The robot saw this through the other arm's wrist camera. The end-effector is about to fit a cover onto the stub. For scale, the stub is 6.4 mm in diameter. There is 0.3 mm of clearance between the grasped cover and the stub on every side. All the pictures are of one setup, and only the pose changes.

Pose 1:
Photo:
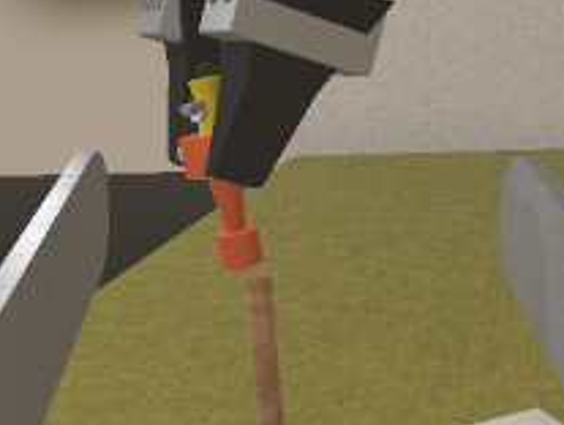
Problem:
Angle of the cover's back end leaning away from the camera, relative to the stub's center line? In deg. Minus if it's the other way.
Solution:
2

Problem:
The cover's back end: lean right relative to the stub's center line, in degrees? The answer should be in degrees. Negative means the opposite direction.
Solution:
-6

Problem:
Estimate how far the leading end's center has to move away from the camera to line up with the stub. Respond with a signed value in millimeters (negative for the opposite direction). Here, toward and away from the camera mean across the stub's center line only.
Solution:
-1.8

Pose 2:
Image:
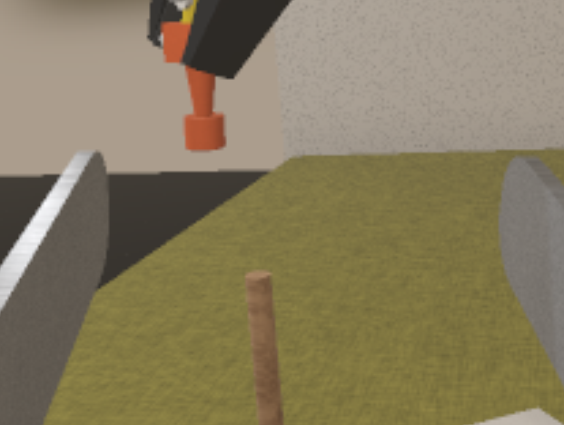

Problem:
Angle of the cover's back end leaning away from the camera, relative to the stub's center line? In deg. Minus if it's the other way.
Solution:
-3

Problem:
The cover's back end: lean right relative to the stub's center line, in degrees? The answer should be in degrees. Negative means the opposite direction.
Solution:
2

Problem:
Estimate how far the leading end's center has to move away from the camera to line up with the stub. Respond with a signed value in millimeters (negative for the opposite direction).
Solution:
-24.1

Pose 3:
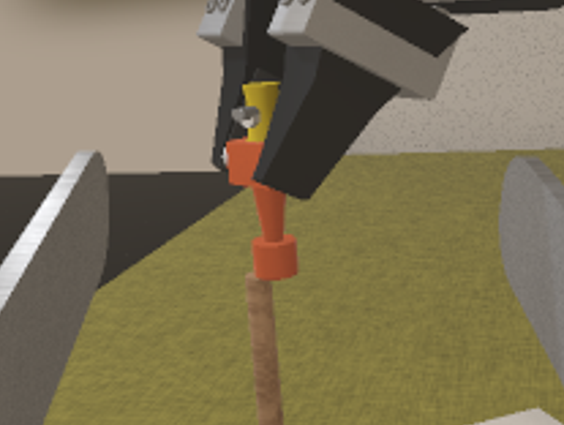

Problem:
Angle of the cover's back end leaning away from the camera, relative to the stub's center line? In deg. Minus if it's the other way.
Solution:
0

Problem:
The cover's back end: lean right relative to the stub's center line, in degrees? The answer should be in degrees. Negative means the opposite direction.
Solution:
0

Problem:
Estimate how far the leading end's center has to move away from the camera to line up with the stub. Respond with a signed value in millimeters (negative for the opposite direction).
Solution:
2.2

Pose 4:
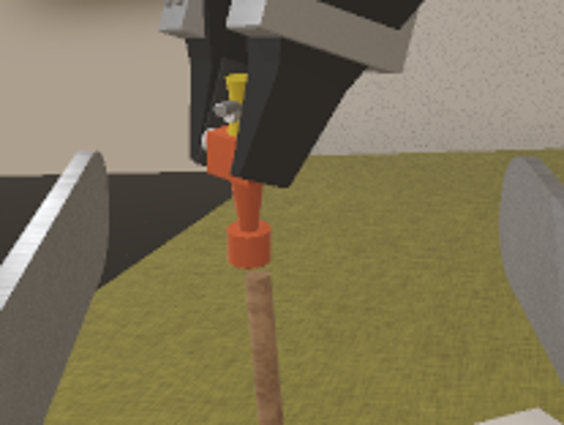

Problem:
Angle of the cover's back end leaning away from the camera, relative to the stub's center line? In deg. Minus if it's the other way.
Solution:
-10

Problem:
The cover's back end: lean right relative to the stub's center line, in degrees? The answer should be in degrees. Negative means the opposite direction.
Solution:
3

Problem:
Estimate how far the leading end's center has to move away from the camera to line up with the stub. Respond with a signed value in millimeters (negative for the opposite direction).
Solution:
-2.0

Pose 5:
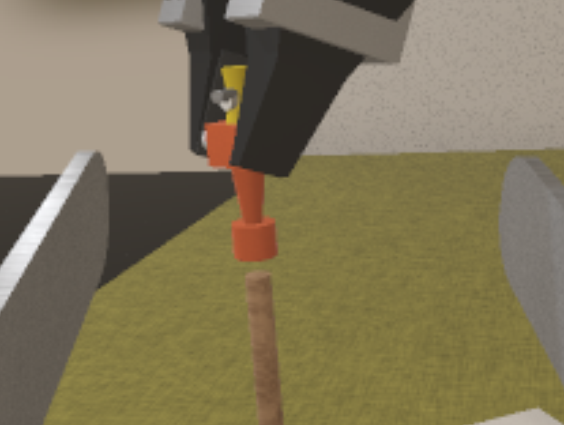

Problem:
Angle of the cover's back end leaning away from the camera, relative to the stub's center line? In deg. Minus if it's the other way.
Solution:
0

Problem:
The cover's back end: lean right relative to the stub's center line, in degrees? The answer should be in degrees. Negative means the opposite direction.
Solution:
0

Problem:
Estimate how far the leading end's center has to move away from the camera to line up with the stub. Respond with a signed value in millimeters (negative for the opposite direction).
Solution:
0.0

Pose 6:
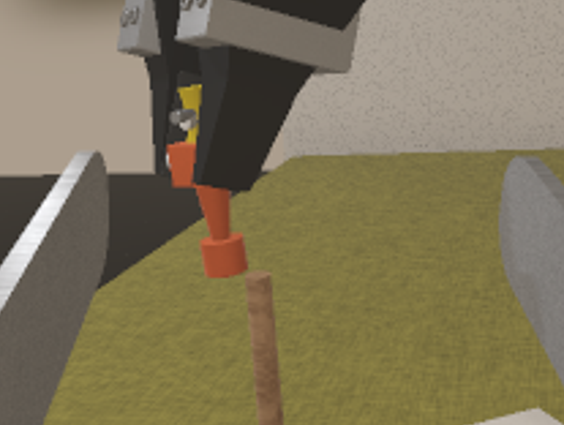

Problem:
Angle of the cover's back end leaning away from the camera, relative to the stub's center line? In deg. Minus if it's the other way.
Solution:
2

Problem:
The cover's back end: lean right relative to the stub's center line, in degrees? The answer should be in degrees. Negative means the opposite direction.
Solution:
-4

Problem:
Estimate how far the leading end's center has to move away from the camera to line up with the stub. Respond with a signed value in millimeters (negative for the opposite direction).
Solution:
-2.0

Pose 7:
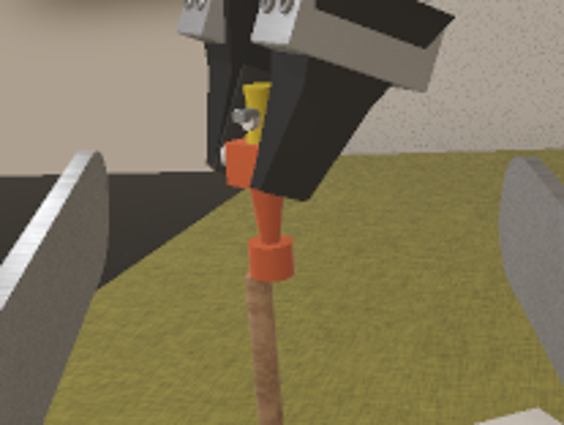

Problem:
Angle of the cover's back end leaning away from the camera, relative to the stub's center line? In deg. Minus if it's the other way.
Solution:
-3

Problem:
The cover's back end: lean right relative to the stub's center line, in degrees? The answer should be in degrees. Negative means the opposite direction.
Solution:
2

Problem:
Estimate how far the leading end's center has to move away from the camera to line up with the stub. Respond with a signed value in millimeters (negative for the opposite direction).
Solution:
2.3

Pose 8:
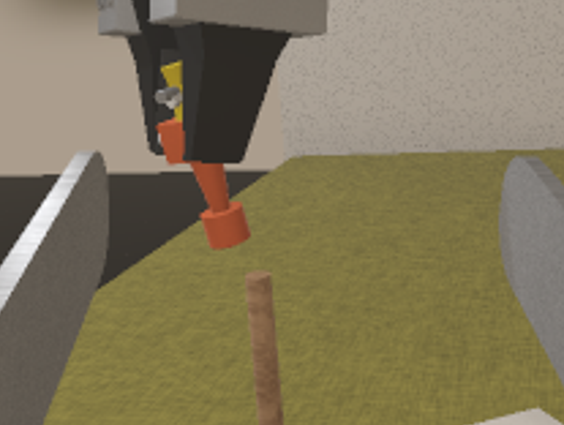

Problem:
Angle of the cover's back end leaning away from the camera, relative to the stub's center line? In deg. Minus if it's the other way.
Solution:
-2

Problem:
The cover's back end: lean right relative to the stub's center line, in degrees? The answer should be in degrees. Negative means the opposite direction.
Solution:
-11

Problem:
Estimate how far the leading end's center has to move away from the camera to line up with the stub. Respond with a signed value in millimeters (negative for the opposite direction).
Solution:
-6.5
